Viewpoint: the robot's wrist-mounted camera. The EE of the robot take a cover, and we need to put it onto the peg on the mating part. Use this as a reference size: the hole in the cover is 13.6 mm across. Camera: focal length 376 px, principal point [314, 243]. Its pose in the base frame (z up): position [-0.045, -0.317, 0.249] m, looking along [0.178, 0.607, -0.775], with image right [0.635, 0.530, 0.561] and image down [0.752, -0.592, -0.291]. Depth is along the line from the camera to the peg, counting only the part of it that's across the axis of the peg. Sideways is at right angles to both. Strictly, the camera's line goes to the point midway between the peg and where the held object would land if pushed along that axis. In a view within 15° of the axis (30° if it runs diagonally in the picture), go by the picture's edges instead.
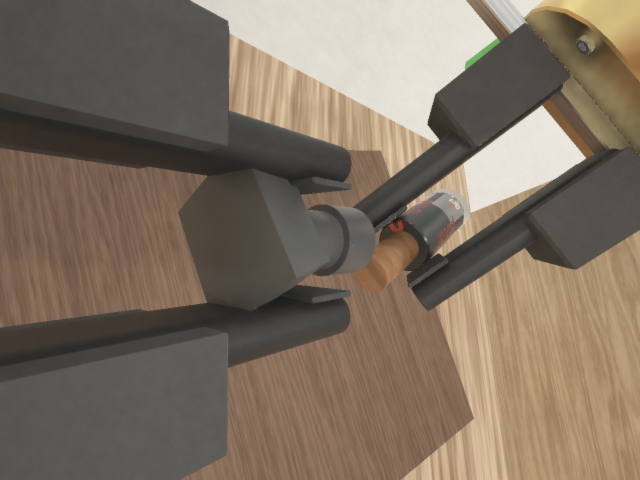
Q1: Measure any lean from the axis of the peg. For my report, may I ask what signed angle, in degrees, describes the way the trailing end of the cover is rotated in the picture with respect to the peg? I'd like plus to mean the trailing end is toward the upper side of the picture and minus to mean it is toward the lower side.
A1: +18°
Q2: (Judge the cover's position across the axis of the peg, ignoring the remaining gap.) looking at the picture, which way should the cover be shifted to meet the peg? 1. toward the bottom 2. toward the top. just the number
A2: 1
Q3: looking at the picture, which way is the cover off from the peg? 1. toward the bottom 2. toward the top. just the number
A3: 2
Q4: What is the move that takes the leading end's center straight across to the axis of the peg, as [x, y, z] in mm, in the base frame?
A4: [13.0, -3.6, -3.7]
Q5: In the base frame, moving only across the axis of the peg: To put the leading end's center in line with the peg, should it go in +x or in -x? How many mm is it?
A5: +x, 13.0 mm
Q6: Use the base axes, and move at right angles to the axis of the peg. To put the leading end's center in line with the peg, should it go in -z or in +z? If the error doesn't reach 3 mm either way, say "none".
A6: -z
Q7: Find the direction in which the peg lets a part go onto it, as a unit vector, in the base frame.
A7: [0.24, 0.96, -0.11]
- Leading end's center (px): [347, 240]
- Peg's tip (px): [369, 274]
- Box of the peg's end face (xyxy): [352, 257, 387, 292]
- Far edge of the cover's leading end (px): [325, 256]
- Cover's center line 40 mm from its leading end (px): [242, 239]
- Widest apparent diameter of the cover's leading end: 66 px
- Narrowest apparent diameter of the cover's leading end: 53 px
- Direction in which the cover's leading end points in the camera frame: [0.65, 0.00, 0.76]
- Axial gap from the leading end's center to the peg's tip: 5.6 mm
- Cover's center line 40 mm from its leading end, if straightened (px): [253, 302]
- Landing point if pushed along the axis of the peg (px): [357, 234]
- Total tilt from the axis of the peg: 21 degrees
